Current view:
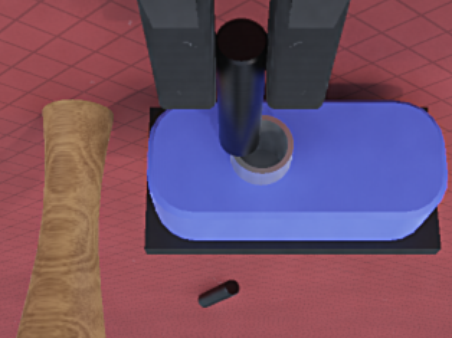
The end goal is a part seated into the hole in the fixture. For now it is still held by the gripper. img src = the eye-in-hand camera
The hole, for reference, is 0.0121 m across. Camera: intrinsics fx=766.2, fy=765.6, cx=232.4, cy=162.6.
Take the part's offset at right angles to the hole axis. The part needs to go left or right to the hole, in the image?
Right
